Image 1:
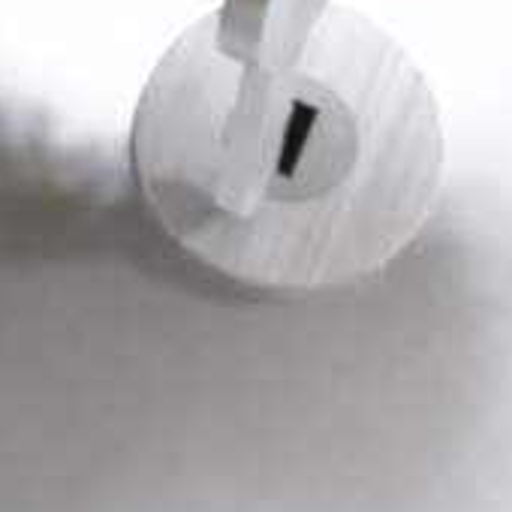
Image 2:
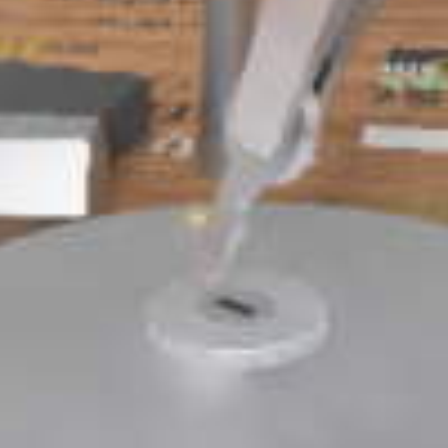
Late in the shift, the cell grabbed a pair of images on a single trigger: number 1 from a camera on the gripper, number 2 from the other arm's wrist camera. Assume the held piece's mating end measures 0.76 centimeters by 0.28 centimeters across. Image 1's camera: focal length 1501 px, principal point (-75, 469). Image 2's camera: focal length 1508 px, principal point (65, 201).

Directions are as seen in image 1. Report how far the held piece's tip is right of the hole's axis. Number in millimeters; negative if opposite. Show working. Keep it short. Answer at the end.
Lower end at (242, 204), hole at (290, 137)
Gap along the axis ≈ 1.8 mm
Pushed straight in, it lands at (238, 210)
Its miss has a component of 54.6 px left
Scale that way ≈ 9.97 px/mm
Offset = 54.6 / 9.97 = 5.5 mm
=> -5.5
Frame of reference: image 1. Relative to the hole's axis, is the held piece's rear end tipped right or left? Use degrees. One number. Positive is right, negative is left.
-3
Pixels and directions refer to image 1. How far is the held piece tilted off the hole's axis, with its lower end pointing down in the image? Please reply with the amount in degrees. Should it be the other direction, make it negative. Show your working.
Lower end at (242, 204)
20 mm back along its center line: (276, 55)
If it were straight, that would be at (297, 128)
The difference has a component of 79.8 px up in the image
At about 11.11 px/mm, that's 79.8 / 11.11 = 7.2 mm
Its rear end leans asin(7.2 / 20) = 21° that way, so its lower end points down in the image
=> 21
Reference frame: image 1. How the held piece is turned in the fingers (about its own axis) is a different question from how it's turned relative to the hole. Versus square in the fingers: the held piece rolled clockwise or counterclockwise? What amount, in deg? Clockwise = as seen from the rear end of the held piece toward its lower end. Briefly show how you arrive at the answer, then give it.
Across its lower end, its midline runs from (230, 198) to (255, 210)
Square in the fingers, that would run from (228, 203) to (256, 205)
So it's rolled about 29° clockwise
=> clockwise, 29°
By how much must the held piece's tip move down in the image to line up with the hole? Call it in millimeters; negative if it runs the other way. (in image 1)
-7.6
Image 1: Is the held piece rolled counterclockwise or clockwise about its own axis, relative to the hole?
clockwise
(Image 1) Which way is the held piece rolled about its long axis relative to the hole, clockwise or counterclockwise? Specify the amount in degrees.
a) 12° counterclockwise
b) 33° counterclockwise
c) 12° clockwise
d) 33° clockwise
c
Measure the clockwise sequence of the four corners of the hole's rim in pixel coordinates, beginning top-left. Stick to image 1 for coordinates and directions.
(290, 96), (319, 109), (290, 179), (261, 166)
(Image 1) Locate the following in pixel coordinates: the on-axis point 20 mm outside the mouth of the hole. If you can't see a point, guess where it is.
(350, 53)
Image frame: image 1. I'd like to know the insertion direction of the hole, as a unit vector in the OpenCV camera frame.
[-0.02, 0.15, 0.99]
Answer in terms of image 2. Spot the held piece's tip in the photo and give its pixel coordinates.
(204, 278)
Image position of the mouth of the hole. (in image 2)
(236, 307)
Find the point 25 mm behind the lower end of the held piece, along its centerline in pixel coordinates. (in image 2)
(255, 159)
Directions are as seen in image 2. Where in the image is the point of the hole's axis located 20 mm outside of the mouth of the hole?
(235, 202)
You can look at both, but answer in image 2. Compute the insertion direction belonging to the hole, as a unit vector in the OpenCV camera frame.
[0.05, 0.92, 0.40]
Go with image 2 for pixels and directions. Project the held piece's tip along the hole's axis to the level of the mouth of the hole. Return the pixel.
(204, 287)
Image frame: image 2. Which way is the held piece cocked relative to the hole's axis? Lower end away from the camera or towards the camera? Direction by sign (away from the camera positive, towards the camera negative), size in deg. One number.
3
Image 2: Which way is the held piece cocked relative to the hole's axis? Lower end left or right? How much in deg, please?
left, 21°
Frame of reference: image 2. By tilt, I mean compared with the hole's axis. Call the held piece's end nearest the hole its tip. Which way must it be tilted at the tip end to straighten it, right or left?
right
